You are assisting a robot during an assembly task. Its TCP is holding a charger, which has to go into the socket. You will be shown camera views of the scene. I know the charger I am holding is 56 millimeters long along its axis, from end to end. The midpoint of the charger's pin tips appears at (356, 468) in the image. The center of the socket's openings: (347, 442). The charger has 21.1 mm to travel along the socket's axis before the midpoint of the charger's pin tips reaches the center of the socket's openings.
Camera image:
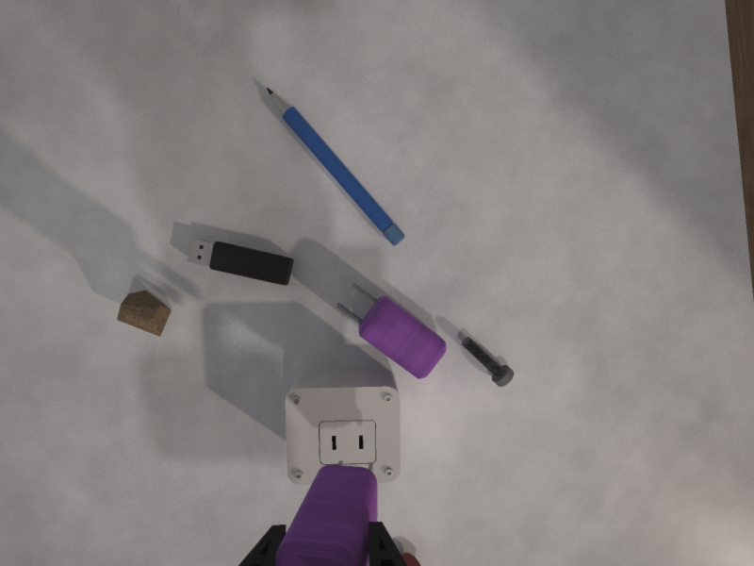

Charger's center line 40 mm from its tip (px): (330, 544)
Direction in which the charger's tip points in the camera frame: [0.14, -0.07, 0.99]
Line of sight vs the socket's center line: 28 degrees
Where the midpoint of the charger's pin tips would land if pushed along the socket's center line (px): (357, 442)

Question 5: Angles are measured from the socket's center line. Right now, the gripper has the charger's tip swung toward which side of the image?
Right

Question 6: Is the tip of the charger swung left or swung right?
It's swung right.

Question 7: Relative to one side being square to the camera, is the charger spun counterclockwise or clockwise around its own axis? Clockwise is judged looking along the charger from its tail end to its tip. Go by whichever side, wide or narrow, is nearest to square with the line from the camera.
Counterclockwise
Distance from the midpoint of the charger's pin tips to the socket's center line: 4.7 mm
